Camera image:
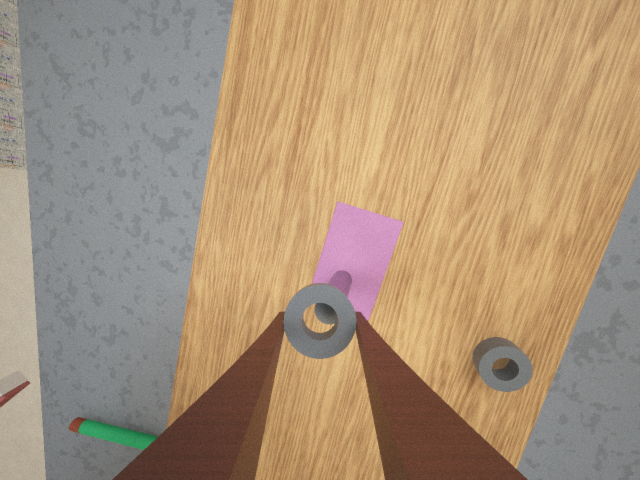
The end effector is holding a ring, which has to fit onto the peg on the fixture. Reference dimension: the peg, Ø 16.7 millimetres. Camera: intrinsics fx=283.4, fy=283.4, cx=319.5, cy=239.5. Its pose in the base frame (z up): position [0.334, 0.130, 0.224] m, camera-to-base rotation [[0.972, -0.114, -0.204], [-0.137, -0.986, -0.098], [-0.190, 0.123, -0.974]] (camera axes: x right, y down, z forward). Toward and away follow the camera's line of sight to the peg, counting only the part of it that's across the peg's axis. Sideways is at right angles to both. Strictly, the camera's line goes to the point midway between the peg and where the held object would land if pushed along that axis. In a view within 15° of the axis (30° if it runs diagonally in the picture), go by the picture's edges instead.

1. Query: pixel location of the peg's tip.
(328, 310)
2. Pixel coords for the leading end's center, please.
(320, 315)
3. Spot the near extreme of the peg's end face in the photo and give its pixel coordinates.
(334, 298)
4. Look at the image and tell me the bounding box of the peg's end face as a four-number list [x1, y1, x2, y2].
[314, 296, 342, 324]
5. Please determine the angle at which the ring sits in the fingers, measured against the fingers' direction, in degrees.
16
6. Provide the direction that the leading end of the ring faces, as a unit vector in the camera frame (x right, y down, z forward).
[0.00, 0.08, 1.00]
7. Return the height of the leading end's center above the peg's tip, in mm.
15.4
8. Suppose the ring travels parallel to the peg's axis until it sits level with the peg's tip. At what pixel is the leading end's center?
(325, 305)
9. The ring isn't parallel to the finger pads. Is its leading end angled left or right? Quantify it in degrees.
0 deg
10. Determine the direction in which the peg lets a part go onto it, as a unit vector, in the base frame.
[0.00, 0.00, -1.00]
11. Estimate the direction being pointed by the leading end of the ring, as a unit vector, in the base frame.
[-0.21, -0.18, -0.96]
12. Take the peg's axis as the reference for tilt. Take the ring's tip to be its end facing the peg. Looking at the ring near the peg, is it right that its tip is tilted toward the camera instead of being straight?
No
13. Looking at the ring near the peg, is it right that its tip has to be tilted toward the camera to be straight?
Yes
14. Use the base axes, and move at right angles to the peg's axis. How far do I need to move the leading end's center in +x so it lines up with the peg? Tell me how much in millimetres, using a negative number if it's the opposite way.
1.7
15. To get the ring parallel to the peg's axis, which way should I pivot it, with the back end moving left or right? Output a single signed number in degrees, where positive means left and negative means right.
5
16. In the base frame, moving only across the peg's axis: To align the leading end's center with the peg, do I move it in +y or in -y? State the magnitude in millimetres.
3.2 mm -y
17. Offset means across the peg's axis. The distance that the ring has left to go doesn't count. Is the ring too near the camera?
Yes
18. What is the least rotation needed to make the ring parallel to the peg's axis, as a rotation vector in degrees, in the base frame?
[10, -12, 0]
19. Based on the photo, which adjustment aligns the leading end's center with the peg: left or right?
Right
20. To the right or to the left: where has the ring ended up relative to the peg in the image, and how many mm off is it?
To the left, 3.1 mm
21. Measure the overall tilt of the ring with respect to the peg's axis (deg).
16
